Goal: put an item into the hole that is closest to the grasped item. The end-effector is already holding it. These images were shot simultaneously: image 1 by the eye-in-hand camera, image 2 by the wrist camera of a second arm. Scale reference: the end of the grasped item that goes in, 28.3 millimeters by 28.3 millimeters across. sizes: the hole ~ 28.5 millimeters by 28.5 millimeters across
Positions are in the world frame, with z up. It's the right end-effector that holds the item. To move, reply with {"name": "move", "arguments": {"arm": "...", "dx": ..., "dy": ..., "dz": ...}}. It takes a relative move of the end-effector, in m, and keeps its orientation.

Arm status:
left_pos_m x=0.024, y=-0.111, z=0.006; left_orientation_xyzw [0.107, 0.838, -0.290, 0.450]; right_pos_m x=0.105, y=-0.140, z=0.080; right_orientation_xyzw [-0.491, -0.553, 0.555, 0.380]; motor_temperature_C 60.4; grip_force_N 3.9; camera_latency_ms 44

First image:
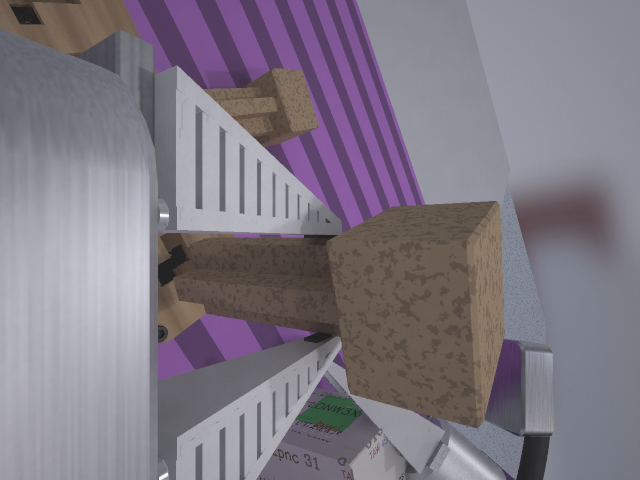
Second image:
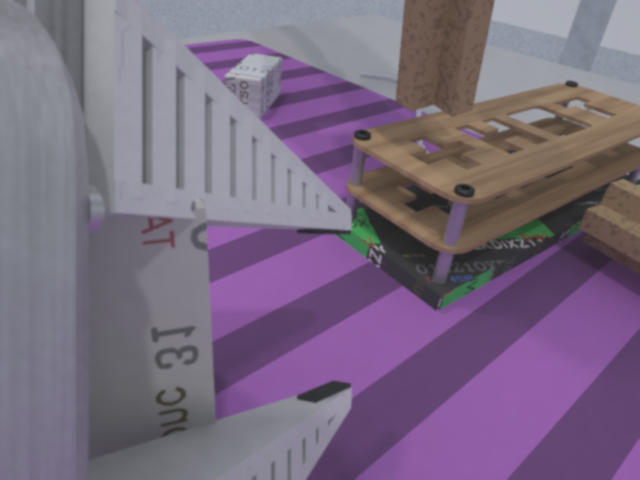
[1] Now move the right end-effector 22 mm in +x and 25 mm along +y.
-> {"name": "move", "arguments": {"arm": "right", "dx": 0.022, "dy": 0.025, "dz": 0.000}}

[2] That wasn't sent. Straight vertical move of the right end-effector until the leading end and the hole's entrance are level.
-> {"name": "move", "arguments": {"arm": "right", "dx": 0.000, "dy": 0.000, "dz": -0.019}}
